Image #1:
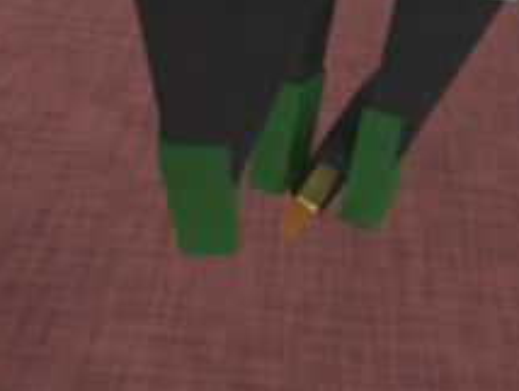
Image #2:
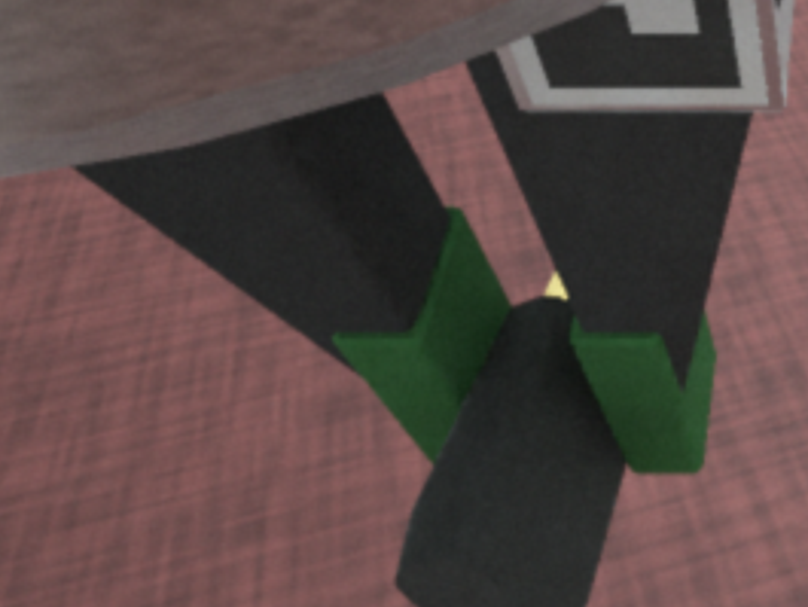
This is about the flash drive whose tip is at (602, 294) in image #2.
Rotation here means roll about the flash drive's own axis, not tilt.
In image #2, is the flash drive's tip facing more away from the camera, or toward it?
away

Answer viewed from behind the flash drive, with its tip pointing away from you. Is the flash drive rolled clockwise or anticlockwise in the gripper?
anticlockwise

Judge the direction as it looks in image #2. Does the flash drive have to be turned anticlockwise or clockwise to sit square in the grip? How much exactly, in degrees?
clockwise, 21°
